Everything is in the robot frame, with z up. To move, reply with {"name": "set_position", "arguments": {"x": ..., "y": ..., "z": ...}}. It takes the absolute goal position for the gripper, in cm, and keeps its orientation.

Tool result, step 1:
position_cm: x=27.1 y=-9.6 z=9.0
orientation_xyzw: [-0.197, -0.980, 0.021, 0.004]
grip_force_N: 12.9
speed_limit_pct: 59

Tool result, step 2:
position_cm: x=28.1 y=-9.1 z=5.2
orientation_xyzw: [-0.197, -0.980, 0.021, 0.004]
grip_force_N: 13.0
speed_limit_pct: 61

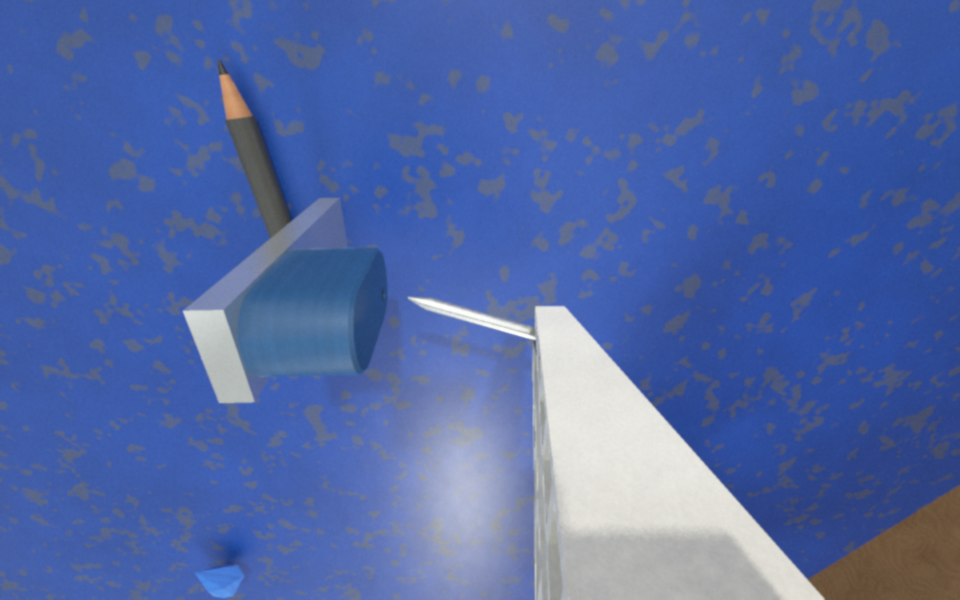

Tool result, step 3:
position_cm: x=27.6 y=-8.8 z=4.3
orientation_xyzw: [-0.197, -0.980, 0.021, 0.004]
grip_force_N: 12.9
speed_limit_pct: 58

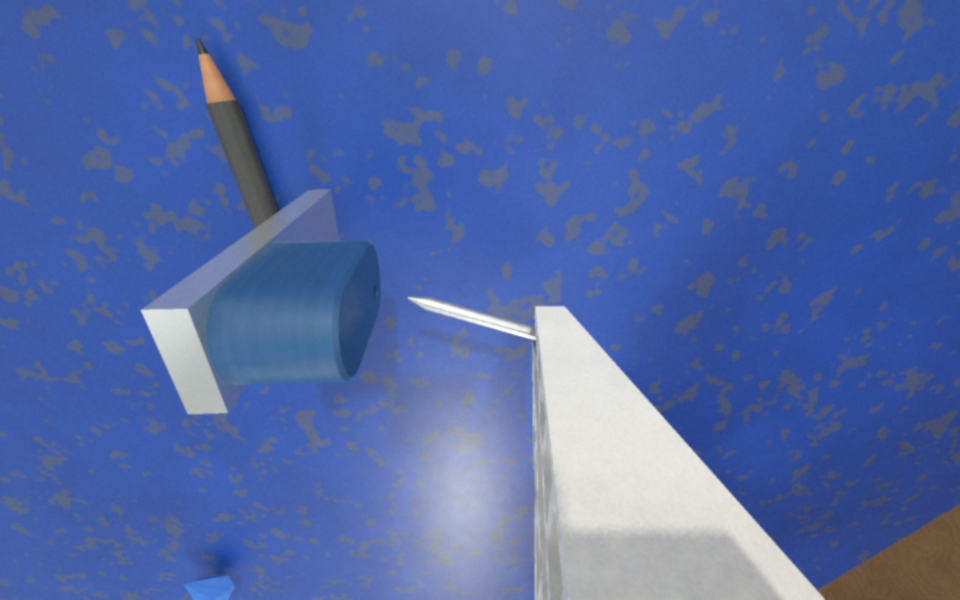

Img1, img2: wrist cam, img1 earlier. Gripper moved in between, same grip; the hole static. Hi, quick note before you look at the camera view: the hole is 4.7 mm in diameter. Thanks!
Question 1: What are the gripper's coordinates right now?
x=27.6 y=-8.8 z=4.3
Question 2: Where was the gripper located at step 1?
x=27.1 y=-9.6 z=9.0
